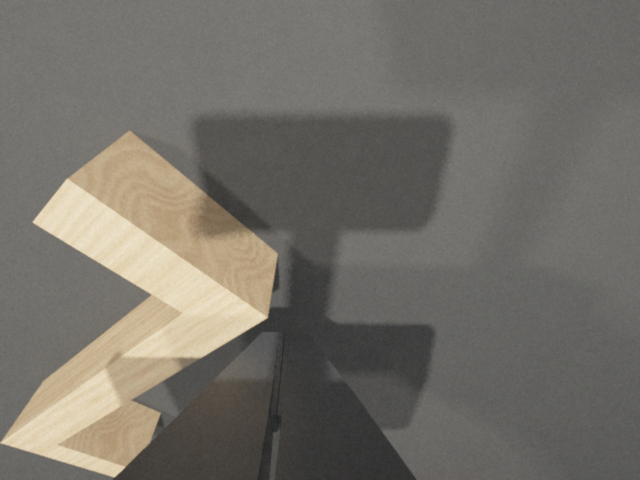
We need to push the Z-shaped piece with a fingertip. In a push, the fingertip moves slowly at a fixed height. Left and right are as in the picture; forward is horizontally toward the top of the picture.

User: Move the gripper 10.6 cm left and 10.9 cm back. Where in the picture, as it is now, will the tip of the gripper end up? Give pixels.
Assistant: [96, 467]

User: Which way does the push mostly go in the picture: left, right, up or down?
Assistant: left

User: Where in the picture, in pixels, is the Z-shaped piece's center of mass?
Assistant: [124, 358]

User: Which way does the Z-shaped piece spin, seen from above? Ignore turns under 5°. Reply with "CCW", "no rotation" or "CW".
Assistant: CW
